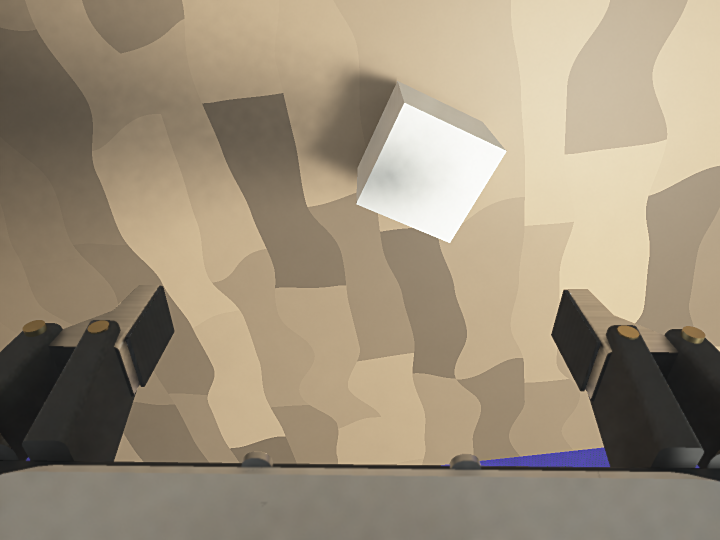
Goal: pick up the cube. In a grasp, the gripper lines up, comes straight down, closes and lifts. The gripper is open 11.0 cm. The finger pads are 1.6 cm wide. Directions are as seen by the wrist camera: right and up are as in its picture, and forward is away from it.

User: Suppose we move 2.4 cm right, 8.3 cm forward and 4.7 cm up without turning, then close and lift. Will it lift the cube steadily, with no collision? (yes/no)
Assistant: yes

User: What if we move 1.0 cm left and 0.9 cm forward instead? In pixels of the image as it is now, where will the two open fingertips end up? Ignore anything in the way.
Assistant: (146, 306) and (510, 310)

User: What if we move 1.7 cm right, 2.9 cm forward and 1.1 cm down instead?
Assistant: (253, 333) and (572, 337)

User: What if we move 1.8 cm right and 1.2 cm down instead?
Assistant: (234, 350) and (621, 353)

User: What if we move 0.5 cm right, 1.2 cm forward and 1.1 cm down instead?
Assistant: (201, 341) and (557, 344)
